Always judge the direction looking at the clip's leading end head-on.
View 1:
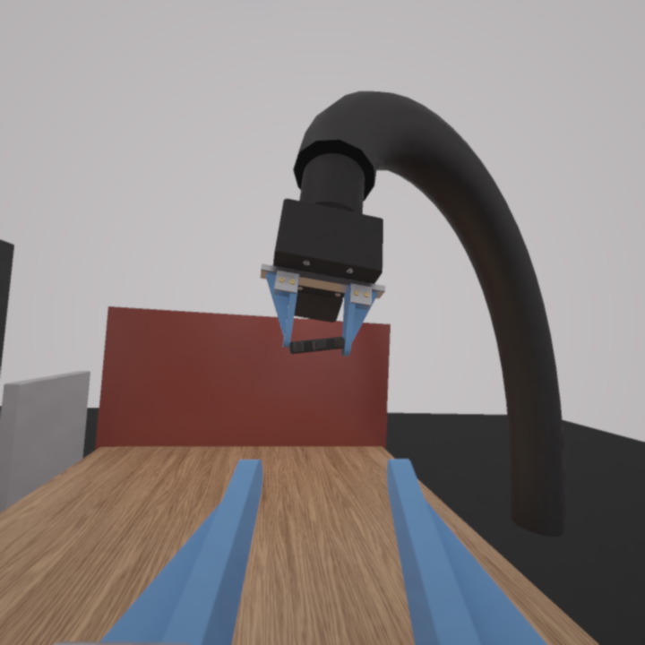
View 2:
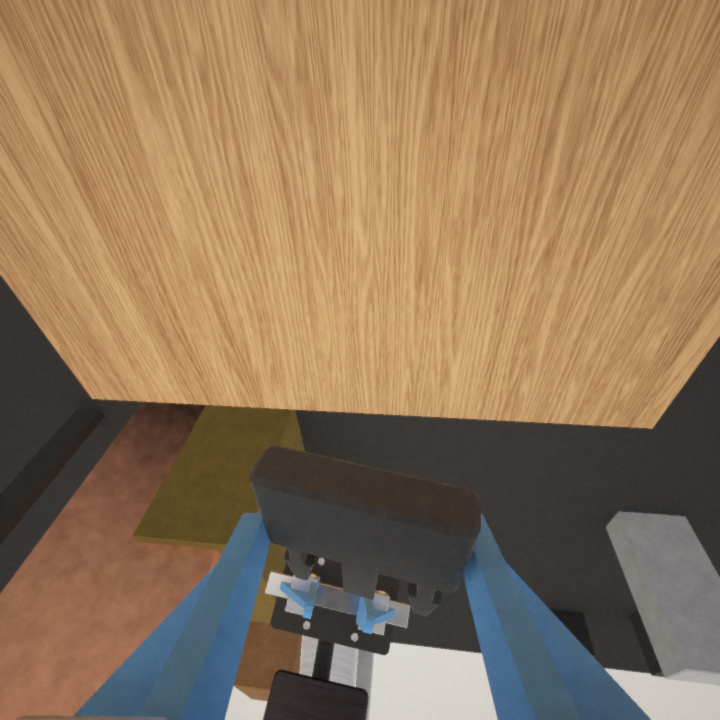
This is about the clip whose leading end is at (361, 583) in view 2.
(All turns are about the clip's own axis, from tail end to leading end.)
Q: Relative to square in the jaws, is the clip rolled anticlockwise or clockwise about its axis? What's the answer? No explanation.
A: anticlockwise

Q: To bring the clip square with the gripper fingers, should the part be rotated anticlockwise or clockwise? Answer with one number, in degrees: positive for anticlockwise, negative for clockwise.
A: -15
